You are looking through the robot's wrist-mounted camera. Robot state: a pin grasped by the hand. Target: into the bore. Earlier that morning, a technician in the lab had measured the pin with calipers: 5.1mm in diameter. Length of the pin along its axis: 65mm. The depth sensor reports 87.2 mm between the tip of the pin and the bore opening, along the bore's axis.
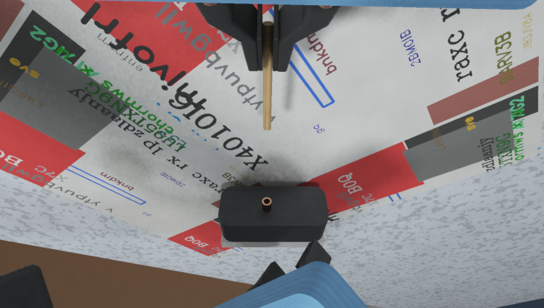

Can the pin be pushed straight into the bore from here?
Yes. It's lined up and straight, so guide it straight in.
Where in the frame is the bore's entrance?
(266, 201)
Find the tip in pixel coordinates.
(267, 128)
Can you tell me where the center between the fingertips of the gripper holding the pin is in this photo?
(267, 55)
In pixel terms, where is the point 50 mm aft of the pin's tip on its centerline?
(267, 54)
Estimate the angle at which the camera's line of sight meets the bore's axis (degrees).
32°
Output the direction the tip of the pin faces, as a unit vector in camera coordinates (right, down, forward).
[-0.02, 0.68, 0.74]
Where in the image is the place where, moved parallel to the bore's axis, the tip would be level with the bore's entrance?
(266, 201)
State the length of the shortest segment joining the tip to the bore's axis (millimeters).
0.3 mm
